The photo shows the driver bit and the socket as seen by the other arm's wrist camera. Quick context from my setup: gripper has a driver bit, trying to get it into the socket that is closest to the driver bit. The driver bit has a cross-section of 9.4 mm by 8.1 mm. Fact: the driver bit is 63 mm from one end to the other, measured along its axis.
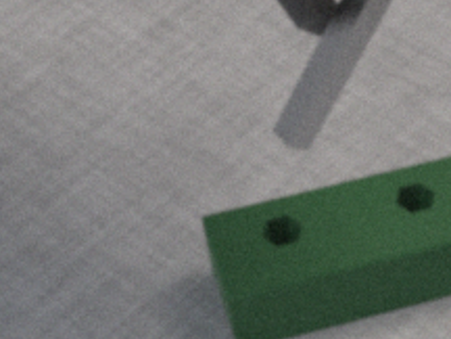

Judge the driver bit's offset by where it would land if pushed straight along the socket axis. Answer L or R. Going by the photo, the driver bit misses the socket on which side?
R
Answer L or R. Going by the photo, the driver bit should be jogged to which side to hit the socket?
L
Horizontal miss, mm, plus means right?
4.3 mm
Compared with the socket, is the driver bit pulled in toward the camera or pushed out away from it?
Pulled in
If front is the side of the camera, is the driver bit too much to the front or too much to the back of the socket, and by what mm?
Too much to the front, 8.5 mm.
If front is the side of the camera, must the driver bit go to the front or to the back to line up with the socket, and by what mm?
To the back, 8.5 mm.
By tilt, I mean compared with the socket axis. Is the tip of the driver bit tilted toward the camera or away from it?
toward
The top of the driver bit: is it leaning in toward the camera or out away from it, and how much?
Out away from the camera, 6 degrees
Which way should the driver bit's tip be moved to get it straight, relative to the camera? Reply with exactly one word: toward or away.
away
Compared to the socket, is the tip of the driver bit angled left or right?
Left.
